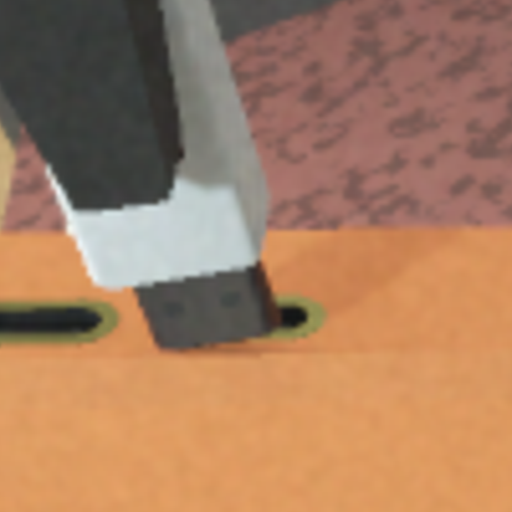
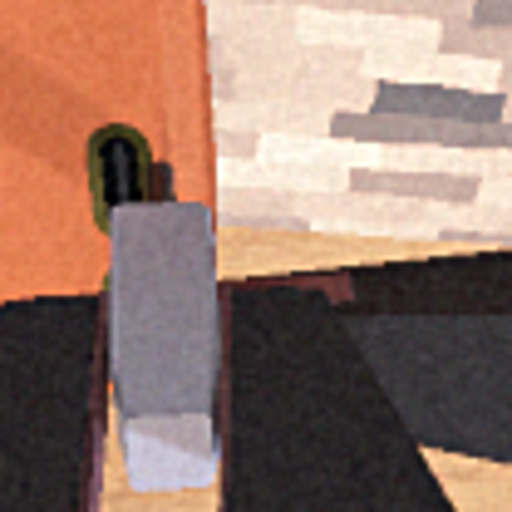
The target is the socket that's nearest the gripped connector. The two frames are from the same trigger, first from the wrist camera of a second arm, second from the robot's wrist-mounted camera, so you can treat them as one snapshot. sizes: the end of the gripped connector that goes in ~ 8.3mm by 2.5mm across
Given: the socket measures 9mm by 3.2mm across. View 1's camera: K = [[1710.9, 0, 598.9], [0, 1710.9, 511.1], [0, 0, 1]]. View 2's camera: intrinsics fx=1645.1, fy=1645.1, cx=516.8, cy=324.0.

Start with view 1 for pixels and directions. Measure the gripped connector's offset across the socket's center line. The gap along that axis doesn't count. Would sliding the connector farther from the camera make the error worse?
No

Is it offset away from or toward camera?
Toward

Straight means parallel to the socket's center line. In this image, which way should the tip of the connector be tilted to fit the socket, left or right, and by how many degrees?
Left, 11.2 degrees

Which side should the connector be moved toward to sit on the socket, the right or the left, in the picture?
right

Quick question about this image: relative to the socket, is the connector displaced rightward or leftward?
It's displaced leftward.
